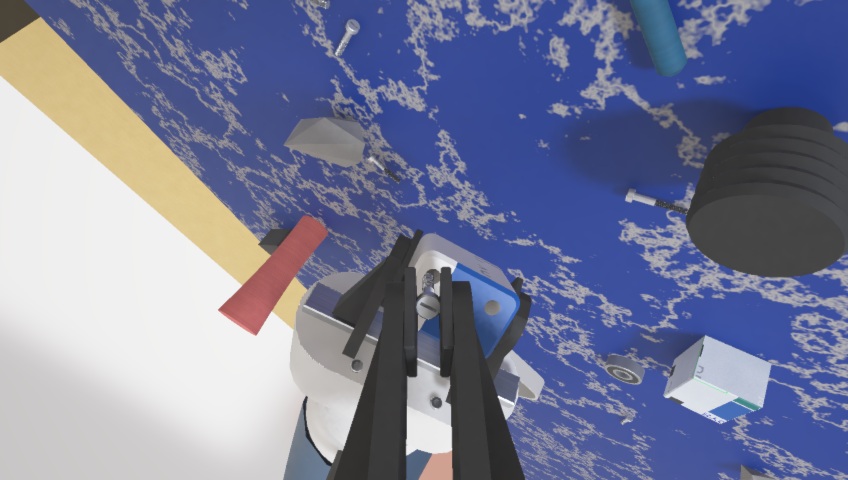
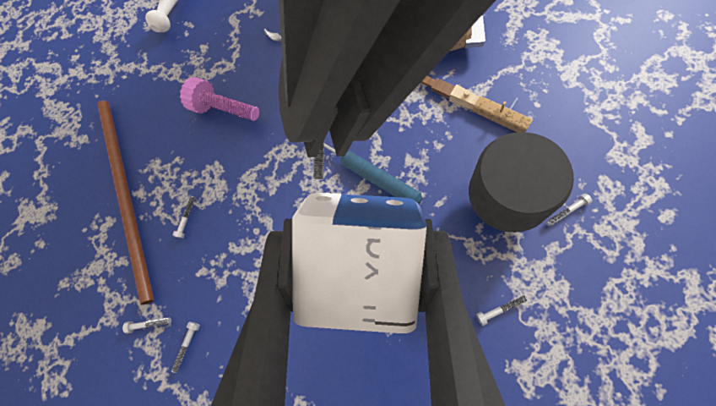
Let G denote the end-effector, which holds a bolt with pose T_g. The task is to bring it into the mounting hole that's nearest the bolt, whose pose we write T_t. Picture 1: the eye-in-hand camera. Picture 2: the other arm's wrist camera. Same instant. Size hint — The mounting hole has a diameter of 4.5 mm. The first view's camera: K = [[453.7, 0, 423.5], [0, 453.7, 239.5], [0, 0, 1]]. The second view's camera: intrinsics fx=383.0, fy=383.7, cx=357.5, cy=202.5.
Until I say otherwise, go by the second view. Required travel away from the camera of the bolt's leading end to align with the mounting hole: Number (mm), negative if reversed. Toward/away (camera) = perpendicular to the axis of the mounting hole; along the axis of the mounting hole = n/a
-0.5

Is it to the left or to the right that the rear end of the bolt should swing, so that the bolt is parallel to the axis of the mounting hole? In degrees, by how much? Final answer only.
0.0 deg

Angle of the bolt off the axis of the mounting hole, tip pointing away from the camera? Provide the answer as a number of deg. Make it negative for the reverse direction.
0.0
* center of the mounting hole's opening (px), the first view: (433, 276)
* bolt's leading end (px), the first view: (428, 278)
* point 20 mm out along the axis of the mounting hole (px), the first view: (434, 299)
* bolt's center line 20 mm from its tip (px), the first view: (428, 302)
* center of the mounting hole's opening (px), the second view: (323, 198)
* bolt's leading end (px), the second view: (318, 178)
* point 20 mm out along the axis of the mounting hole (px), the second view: (325, 123)
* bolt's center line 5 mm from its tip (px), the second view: (318, 160)
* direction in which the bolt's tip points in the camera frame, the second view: [-0.05, 0.96, 0.28]
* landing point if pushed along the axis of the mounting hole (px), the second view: (317, 197)
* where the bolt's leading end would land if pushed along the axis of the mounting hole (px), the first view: (428, 272)
